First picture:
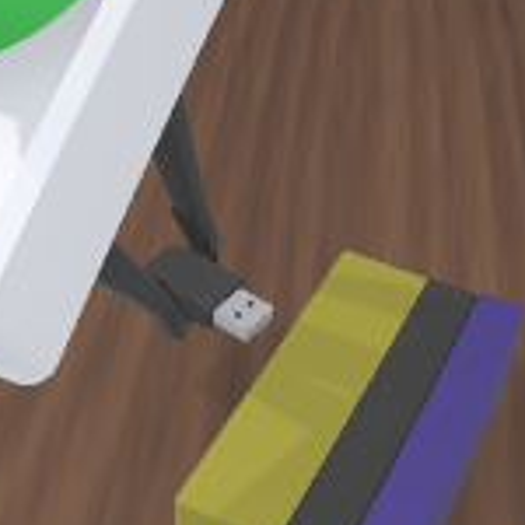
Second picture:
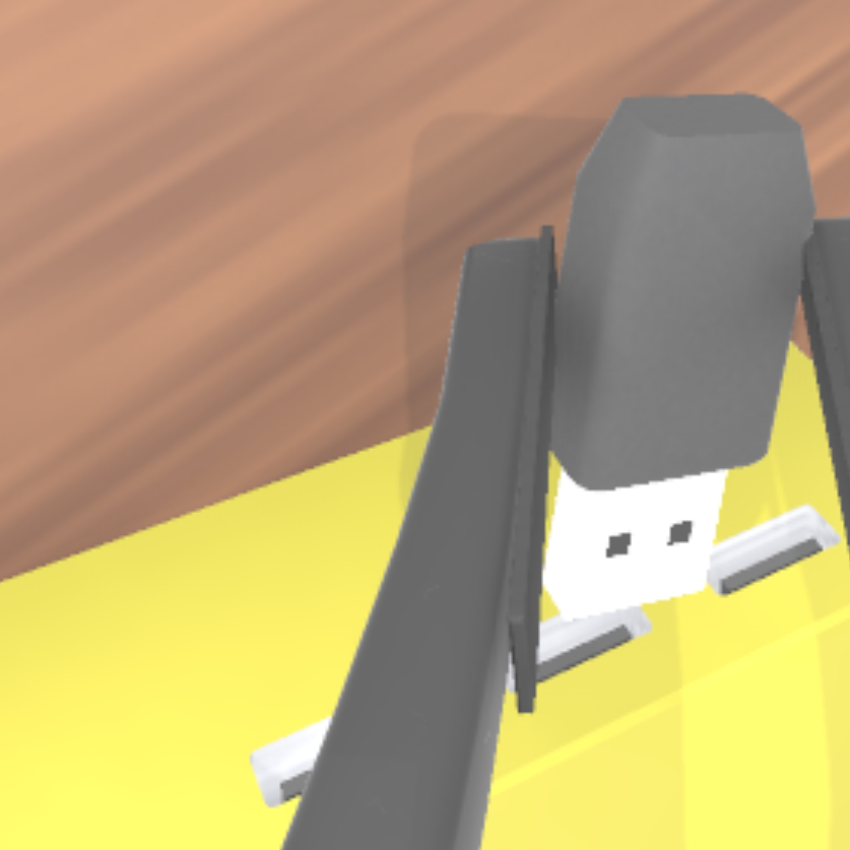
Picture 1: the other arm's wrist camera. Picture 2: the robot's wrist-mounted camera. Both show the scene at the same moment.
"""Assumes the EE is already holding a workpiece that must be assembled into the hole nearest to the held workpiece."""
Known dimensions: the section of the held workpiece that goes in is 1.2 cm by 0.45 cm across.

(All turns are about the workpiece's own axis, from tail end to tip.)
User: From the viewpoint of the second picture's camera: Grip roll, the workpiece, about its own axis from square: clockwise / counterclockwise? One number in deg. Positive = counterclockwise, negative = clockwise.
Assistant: +28.0
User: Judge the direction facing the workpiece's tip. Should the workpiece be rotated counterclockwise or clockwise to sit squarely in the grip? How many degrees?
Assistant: 28.0° counterclockwise
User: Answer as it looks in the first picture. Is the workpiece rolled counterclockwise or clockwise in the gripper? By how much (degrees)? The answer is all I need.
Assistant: 28.0° clockwise
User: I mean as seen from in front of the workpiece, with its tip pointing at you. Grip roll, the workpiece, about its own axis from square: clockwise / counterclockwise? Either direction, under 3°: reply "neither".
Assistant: Clockwise
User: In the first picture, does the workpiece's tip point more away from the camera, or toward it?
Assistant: Toward
